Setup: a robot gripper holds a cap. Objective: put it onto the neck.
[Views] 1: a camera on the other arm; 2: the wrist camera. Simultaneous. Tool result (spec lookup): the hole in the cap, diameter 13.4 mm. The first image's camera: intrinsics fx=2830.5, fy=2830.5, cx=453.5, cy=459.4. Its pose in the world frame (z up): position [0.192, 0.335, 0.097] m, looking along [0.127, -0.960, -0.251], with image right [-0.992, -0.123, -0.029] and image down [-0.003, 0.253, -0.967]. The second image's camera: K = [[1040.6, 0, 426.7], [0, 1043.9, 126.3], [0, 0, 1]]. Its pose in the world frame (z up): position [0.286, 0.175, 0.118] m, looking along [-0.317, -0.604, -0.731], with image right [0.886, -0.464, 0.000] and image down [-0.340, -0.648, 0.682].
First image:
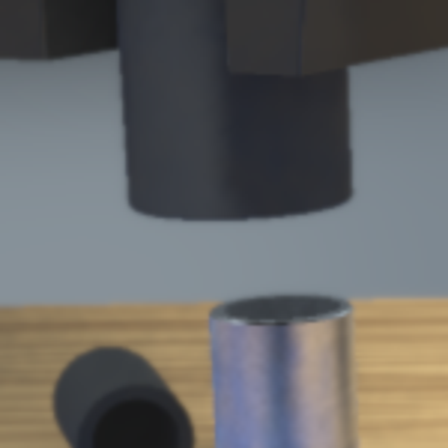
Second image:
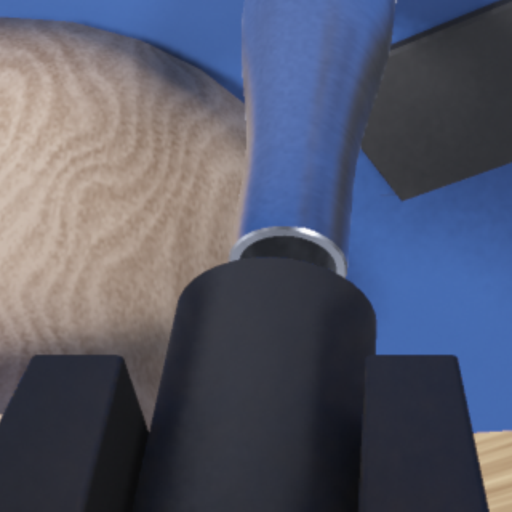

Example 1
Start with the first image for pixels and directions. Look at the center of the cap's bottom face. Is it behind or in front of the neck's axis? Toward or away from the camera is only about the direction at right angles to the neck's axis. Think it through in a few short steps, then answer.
The first image: leading end at [240, 202], neck at [281, 307]
The second image: leading end at [277, 319], neck at [287, 267]
Let g be the gap along the axis, d the offset away from the first image's camera, and s the offset to the right in the first image
s ≈ -2.9 mm
In the first image it looks 8.6 mm out along the axis: 0.98 g + 0.2 d = 8.6
In the second image it looks -0.4 mm across the axis (right is positive): 0.75 d - 0.66 s = -0.4
Solving: g = 9.4 mm, d = -3.1 mm
Answer: In front
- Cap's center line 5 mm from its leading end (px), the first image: [237, 140]
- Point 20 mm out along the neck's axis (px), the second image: [265, 450]
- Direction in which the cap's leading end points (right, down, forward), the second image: [0.00, -0.68, 0.73]
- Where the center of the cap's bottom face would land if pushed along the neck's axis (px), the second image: [287, 240]
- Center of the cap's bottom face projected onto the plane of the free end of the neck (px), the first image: [246, 316]
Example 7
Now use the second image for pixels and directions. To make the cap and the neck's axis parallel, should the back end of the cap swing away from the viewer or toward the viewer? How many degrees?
0°
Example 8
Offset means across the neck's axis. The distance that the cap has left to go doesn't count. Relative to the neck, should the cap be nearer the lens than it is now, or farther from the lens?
Farther
